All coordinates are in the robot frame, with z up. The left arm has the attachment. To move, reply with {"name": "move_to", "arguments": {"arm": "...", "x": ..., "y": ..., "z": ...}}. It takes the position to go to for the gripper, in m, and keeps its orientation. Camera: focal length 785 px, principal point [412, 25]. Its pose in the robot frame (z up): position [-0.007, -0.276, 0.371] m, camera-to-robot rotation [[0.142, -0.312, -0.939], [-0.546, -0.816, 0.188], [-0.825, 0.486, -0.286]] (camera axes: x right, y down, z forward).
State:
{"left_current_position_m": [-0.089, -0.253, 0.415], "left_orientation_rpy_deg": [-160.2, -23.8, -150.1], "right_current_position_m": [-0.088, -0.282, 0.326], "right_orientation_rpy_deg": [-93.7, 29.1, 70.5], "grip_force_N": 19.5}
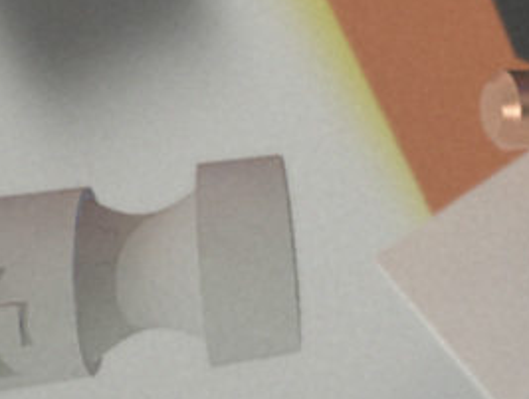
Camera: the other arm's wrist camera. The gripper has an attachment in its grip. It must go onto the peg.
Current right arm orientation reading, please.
[-93.7, 29.1, 70.5]
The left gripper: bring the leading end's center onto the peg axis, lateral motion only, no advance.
{"name": "move_to", "arguments": {"arm": "left", "x": -0.077, "y": -0.244, "z": 0.408}}
